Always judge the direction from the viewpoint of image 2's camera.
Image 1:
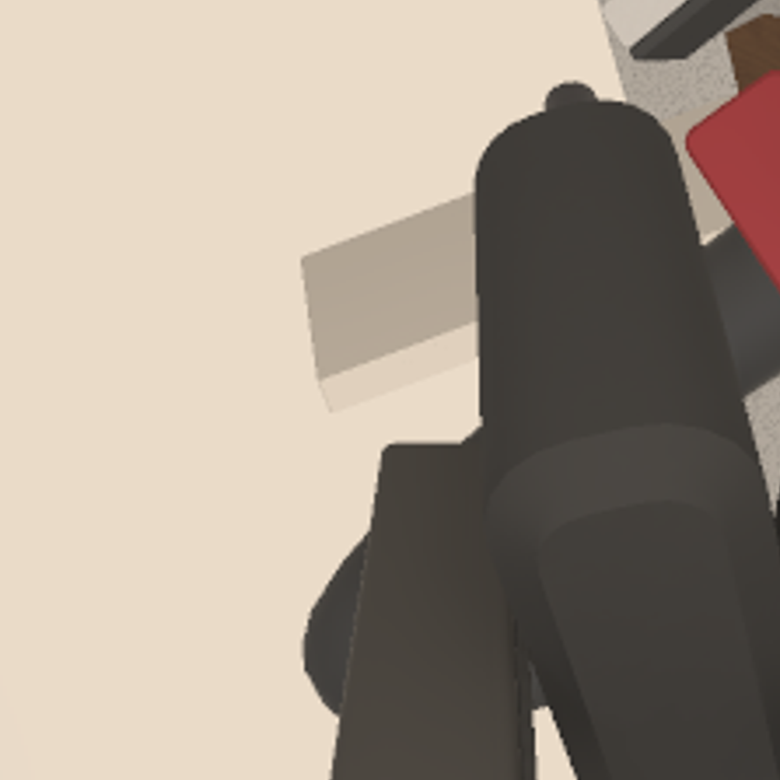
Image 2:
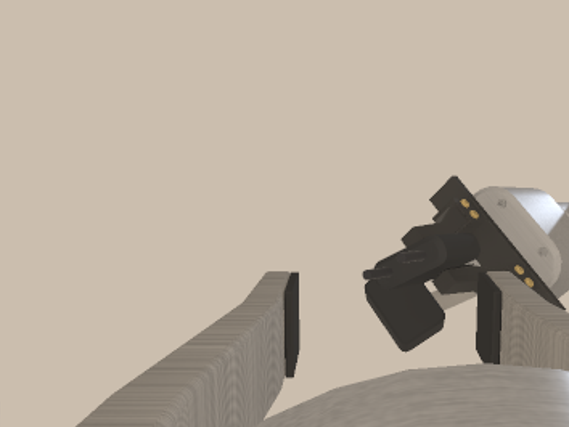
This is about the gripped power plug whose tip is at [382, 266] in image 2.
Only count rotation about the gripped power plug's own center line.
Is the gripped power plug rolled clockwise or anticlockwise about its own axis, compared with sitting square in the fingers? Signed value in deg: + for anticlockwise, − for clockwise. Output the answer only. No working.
-16.5
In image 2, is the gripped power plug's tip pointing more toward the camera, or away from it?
toward
